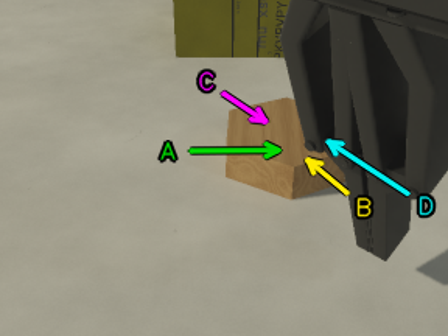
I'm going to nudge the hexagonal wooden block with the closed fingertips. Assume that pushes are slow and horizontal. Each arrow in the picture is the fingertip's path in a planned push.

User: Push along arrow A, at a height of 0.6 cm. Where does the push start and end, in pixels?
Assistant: From [191, 150] to [278, 150]

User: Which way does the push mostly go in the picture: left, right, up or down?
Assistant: right

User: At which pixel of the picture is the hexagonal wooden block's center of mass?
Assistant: [288, 144]

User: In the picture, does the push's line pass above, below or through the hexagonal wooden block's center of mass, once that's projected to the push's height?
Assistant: Through it

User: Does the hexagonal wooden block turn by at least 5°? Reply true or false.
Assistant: false
